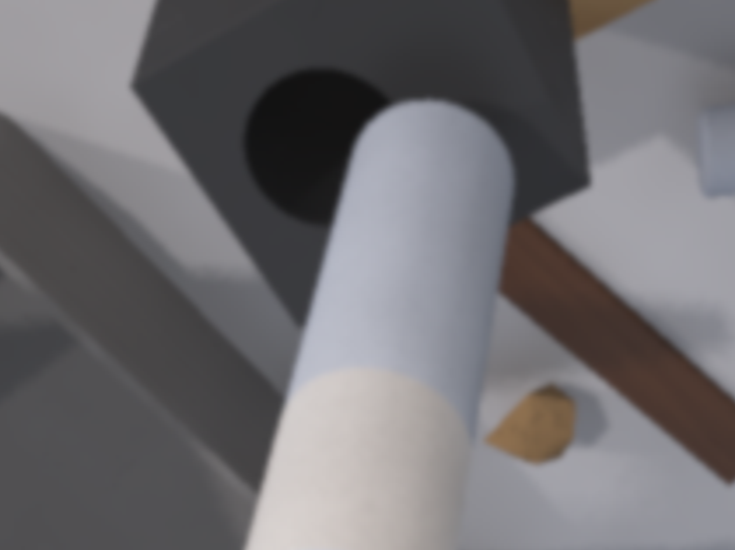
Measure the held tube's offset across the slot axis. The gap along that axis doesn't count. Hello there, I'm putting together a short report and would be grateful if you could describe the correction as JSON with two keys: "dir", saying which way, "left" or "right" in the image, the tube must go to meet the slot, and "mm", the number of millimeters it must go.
{"dir": "left", "mm": 11.1}
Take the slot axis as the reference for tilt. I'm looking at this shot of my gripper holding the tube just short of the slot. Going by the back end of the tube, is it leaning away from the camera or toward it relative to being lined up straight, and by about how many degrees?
Away from the camera, 5°
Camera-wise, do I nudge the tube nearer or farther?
farther
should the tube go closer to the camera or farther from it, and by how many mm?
farther from the camera, 1.4 mm
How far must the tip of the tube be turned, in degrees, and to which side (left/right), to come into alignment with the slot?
6 degrees, left
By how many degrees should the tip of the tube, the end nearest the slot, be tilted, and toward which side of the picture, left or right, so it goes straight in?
6° to the left
